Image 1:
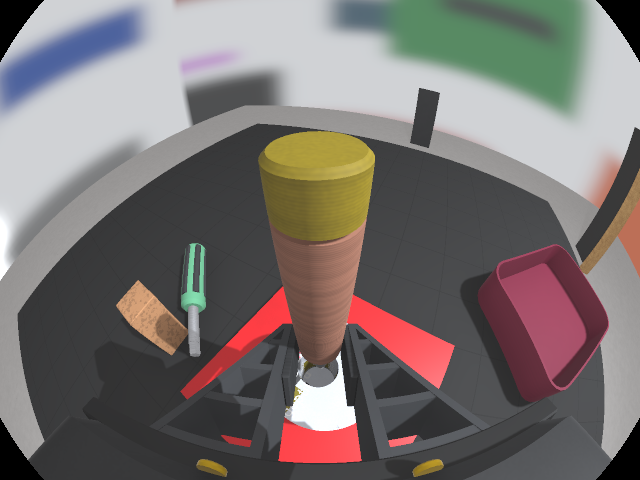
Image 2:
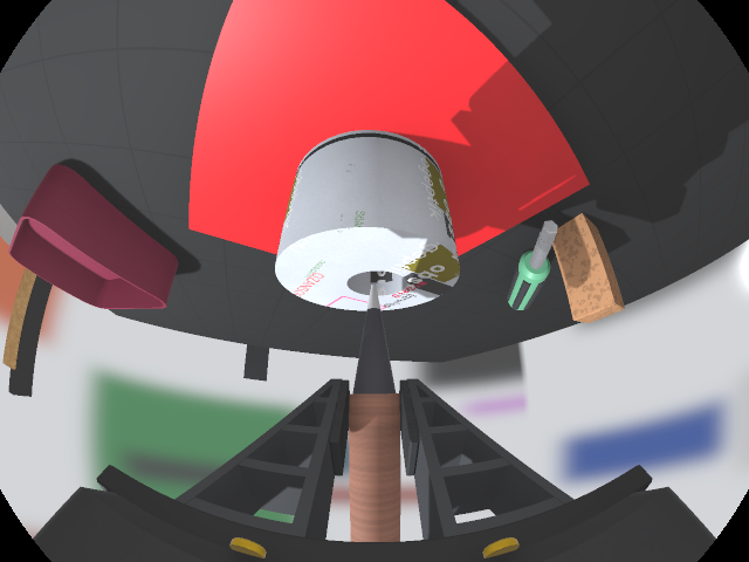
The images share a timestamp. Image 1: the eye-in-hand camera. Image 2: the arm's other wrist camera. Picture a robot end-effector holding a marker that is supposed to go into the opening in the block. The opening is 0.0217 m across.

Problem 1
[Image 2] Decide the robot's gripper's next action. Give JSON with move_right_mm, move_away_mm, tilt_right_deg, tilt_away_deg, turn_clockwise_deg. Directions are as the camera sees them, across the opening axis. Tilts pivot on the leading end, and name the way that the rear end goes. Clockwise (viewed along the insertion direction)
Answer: {"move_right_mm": 1.2, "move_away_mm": -0.1, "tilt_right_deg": 0, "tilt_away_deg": 0, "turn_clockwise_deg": 0}
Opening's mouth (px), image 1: (318, 368)
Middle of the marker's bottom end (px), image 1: (320, 367)
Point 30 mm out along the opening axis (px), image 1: (317, 351)
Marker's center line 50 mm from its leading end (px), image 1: (319, 333)
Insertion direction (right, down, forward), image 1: [0.00, 0.71, 0.70]
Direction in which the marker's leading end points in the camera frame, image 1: [0.01, 0.72, 0.70]
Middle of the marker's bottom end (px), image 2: (373, 285)
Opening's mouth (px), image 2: (377, 284)
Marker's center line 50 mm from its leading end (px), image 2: (374, 430)
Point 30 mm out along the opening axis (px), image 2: (377, 369)
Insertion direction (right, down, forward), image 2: [0.00, -0.91, 0.42]
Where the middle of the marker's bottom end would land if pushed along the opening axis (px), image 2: (373, 284)
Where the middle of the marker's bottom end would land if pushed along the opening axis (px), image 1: (320, 367)
